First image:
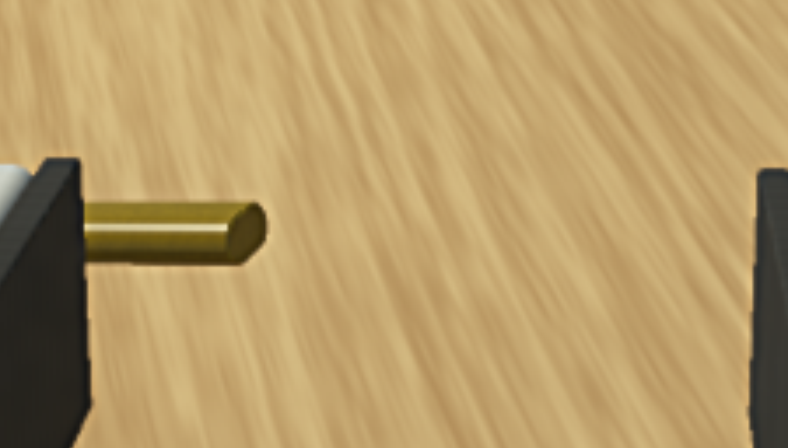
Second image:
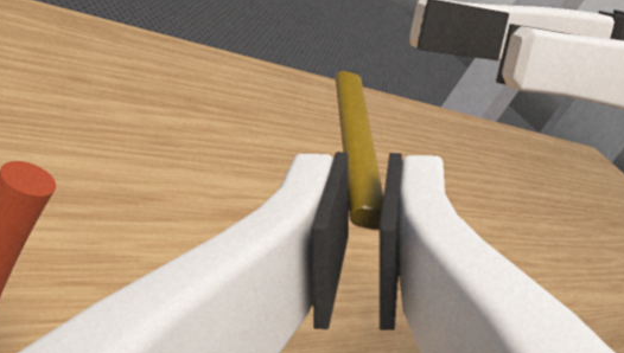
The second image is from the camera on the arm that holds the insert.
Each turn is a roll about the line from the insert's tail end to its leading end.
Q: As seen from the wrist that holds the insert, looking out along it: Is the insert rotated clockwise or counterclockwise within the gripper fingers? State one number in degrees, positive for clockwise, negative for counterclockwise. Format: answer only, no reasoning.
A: 18.4
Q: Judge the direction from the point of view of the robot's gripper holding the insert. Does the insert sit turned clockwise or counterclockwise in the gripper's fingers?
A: Clockwise
